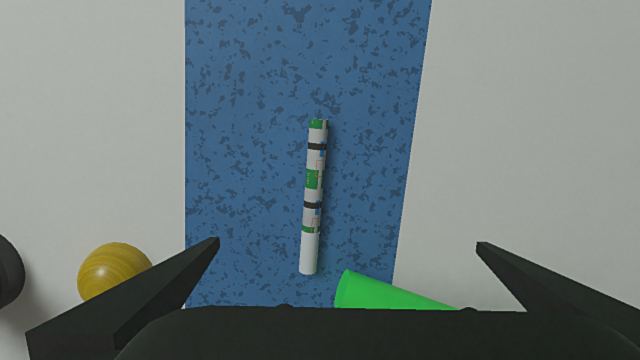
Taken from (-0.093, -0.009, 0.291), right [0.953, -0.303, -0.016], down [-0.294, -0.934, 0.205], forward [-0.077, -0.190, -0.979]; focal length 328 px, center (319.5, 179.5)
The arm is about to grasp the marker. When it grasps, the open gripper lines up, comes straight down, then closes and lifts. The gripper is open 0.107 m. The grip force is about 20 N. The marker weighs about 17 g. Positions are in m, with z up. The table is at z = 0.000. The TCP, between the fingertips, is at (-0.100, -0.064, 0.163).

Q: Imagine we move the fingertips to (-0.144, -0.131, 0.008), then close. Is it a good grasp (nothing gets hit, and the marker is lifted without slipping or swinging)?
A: Yes.

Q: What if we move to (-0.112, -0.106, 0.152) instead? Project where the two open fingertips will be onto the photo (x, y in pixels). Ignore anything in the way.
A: (236, 319) and (460, 324)

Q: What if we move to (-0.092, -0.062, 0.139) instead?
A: (249, 215) and (470, 218)

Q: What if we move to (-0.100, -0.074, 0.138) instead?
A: (242, 241) and (458, 245)

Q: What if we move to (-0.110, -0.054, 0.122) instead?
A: (219, 201) and (419, 204)

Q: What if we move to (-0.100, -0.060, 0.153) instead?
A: (223, 227) and (464, 231)

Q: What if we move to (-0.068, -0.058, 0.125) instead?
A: (296, 187) and (503, 190)
